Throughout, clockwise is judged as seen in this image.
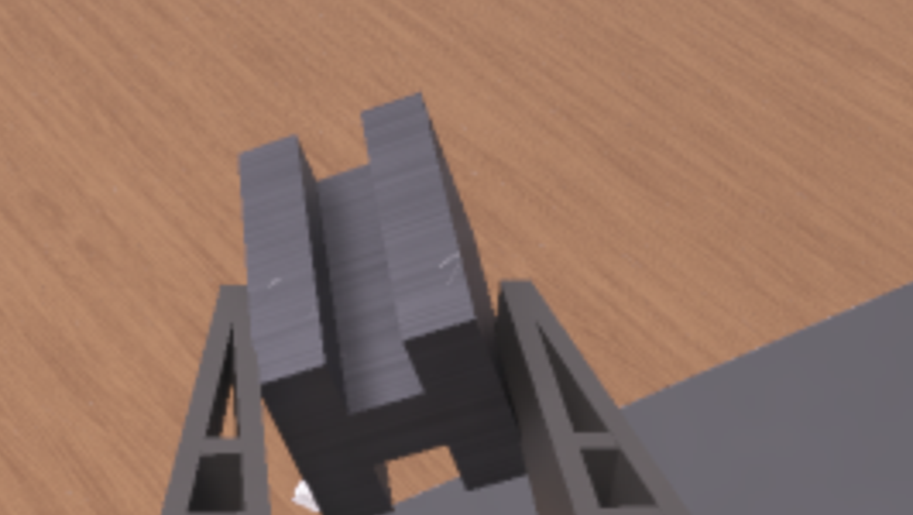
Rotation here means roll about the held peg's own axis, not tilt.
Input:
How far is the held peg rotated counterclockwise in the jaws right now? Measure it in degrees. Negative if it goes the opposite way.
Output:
21
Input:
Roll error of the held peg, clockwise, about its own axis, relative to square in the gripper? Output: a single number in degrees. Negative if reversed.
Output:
-21
